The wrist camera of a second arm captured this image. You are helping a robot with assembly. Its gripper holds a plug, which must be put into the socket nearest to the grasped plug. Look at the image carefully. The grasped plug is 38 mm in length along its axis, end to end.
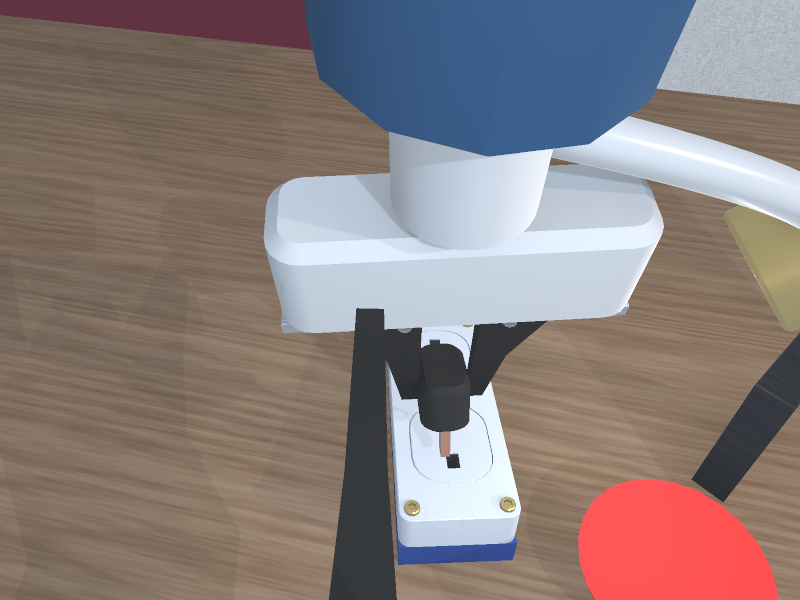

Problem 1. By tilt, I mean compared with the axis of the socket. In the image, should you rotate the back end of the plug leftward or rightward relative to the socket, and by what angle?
Rightward, 4°
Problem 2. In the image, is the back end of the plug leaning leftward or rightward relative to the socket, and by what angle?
Leftward, 4°
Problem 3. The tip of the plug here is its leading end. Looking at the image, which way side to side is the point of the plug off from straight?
Right
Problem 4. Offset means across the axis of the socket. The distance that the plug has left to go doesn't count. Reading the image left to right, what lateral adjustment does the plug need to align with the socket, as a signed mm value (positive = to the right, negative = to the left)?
+4 mm
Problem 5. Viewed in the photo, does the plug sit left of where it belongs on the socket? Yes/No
Yes
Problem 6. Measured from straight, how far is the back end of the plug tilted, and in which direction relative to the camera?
8°, away from the camera
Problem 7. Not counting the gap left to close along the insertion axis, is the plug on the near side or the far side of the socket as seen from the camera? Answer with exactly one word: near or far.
near
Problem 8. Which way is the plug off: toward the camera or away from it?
Toward the camera, 4 mm.
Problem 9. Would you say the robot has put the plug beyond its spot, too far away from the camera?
No
